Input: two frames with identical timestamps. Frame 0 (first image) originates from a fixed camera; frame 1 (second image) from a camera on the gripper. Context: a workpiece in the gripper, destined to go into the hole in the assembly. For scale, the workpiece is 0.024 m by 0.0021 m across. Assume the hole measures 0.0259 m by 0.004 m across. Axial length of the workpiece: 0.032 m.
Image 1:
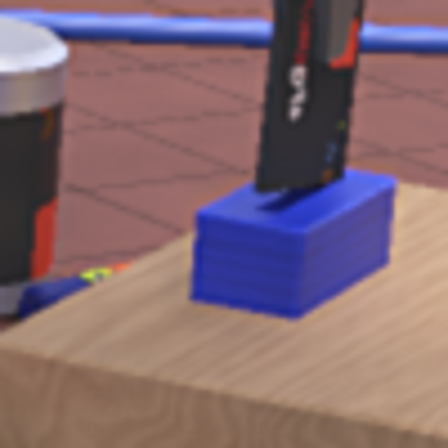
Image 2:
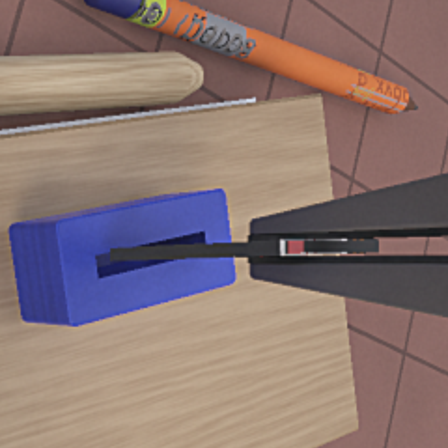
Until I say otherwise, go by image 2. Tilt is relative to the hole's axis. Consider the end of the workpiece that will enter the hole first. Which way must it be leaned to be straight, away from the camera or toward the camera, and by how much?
Away from the camera, 5°
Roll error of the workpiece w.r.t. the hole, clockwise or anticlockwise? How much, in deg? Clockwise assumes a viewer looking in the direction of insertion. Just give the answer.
clockwise, 9°
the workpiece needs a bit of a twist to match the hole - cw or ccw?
ccw
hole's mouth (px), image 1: (298, 194)
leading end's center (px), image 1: (299, 186)
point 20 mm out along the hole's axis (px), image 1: (309, 66)
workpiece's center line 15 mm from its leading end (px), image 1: (310, 89)
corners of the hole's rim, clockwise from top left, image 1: (254, 209), (317, 175), (341, 179), (278, 213)
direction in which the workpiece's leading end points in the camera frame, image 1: [-0.10, 0.98, 0.16]
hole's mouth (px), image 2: (153, 253)
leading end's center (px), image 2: (158, 253)
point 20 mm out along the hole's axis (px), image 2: (246, 251)
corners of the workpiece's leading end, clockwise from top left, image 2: (109, 248), (203, 246), (204, 258), (109, 260)
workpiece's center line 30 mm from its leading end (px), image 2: (321, 247)
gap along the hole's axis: 0.11 cm
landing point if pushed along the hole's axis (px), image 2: (154, 253)
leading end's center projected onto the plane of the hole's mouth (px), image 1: (298, 193)
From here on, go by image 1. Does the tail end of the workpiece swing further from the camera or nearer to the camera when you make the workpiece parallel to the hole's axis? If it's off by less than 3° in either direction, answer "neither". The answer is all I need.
nearer
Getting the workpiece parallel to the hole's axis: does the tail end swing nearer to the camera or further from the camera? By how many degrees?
nearer, 4°
